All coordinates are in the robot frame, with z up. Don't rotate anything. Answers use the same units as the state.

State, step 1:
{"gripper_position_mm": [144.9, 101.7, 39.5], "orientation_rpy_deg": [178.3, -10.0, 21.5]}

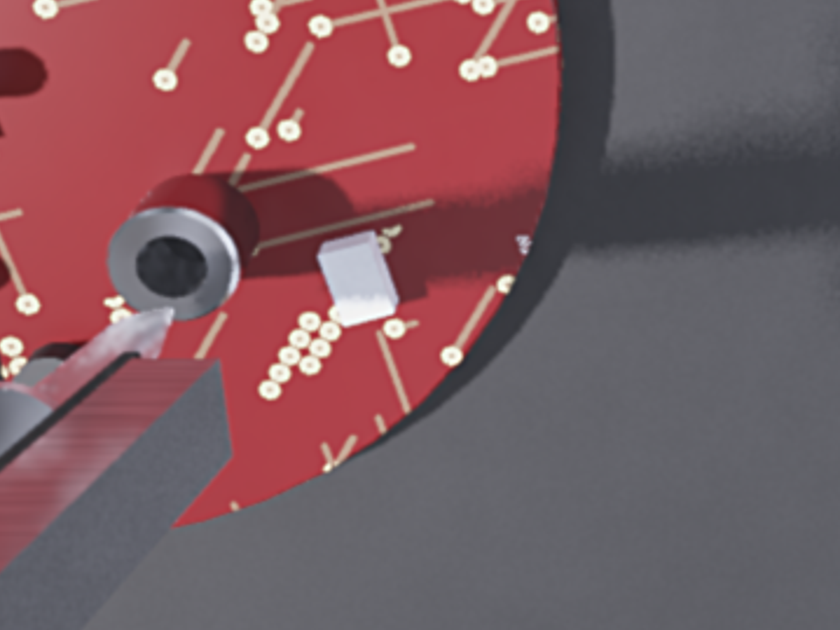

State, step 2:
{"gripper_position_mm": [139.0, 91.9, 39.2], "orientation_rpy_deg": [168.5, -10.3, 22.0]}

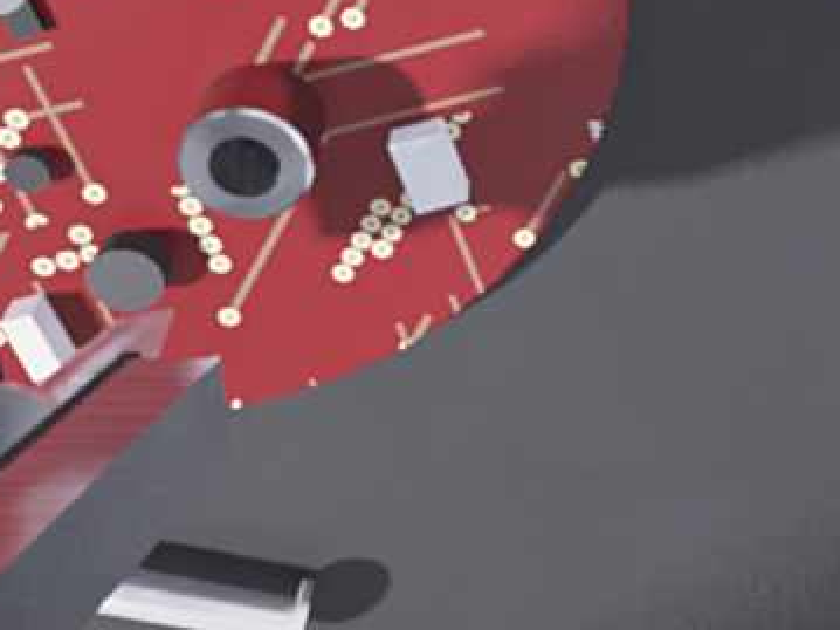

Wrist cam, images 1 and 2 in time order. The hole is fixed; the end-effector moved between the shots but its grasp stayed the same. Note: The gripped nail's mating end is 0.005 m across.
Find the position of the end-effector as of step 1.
[144.9, 101.7, 39.5]
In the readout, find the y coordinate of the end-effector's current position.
91.9 mm
